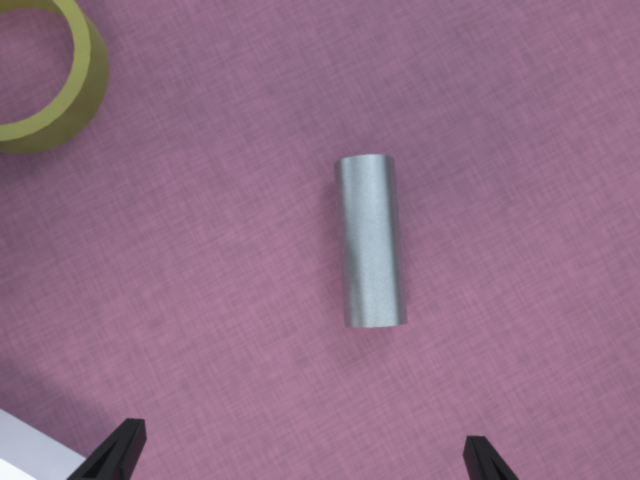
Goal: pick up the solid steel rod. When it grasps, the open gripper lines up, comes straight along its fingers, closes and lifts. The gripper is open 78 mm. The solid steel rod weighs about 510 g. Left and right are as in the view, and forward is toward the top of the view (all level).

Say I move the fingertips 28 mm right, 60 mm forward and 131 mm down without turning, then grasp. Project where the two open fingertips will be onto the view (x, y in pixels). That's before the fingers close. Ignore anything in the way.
(289, 239) and (441, 247)

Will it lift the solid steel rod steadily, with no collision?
Yes

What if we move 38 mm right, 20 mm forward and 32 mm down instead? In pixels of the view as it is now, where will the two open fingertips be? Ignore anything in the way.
(305, 334) and (555, 347)

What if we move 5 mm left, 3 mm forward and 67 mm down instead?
(191, 373) and (399, 384)
